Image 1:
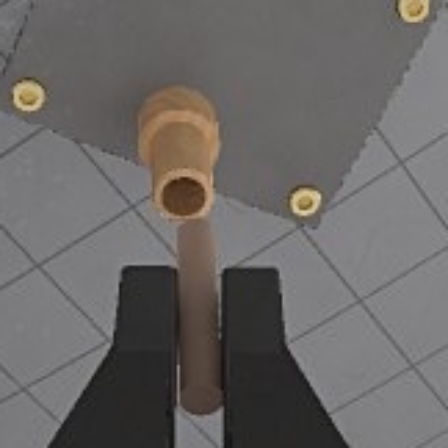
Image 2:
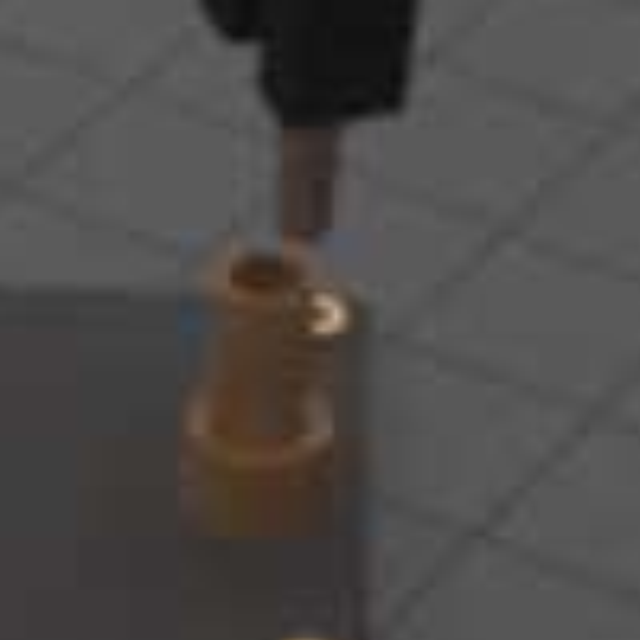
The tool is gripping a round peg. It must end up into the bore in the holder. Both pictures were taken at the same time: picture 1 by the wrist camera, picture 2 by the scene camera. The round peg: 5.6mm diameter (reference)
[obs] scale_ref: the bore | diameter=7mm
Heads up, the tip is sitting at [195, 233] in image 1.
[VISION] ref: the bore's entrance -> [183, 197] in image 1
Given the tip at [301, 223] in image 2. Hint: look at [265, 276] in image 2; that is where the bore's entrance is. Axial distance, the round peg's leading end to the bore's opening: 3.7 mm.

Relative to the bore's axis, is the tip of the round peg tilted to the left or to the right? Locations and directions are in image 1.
Right
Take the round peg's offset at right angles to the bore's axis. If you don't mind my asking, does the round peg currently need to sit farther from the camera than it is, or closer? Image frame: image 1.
closer
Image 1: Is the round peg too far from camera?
Yes
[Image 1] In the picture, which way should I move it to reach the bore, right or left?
left
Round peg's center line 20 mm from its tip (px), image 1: [198, 314]
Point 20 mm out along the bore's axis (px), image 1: [190, 272]
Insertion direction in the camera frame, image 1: [-0.06, -0.34, 0.94]
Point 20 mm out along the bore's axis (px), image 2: [273, 92]
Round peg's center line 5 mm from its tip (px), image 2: [305, 179]
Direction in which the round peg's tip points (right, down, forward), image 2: [-0.03, 0.82, 0.57]
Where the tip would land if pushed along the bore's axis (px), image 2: [300, 257]
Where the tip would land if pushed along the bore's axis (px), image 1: [194, 220]
